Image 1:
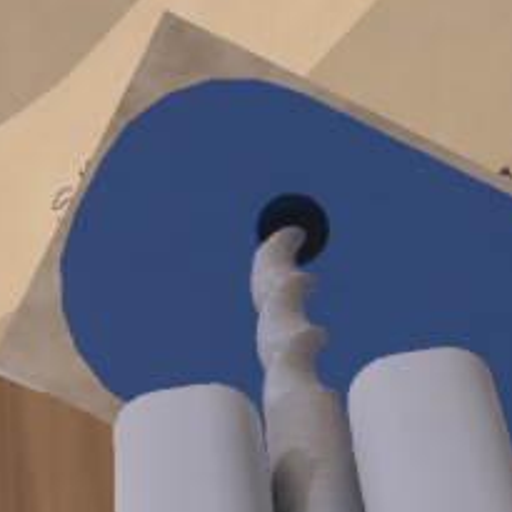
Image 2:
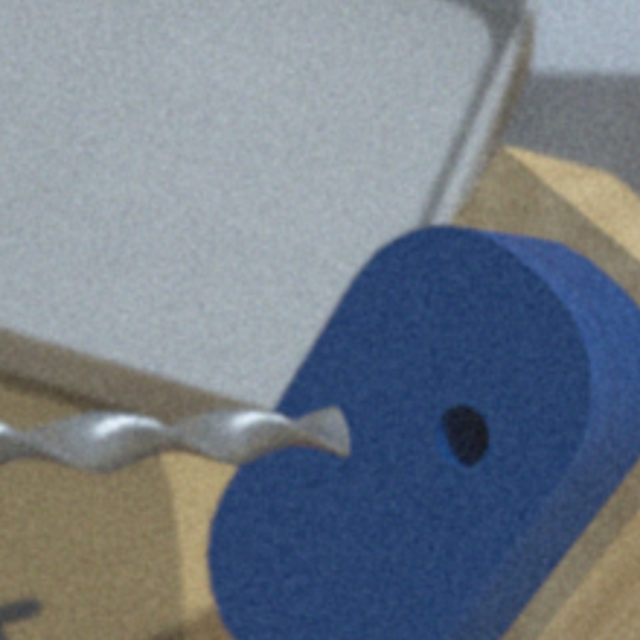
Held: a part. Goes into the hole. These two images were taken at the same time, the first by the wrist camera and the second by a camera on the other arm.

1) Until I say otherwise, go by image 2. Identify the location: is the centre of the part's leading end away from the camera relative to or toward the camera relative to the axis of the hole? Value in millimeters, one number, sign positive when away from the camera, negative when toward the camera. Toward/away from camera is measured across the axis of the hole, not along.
1.8
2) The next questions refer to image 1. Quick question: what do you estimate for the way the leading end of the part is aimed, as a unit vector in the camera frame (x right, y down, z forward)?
[-0.06, -0.31, 0.95]
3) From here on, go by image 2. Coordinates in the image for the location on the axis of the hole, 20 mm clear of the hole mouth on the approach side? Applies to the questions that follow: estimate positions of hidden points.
(331, 452)
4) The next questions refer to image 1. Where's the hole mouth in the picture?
(292, 229)
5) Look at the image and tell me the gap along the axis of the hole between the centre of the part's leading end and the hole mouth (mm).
15.9 mm
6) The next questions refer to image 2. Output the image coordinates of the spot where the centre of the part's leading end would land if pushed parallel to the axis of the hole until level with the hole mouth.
(442, 422)
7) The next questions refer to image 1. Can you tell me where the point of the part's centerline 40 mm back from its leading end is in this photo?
(312, 469)
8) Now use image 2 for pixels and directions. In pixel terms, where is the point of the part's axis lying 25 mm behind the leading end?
(37, 445)
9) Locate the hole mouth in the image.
(462, 436)
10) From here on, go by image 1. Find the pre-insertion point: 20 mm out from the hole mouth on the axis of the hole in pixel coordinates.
(289, 212)
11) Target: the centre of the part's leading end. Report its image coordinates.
(278, 248)
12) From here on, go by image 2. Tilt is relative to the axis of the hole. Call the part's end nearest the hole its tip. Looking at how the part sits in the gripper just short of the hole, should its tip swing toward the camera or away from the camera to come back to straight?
Its tip should swing 19° away from the camera.
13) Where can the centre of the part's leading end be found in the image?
(340, 432)
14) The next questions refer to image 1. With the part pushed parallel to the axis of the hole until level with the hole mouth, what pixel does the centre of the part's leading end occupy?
(282, 258)
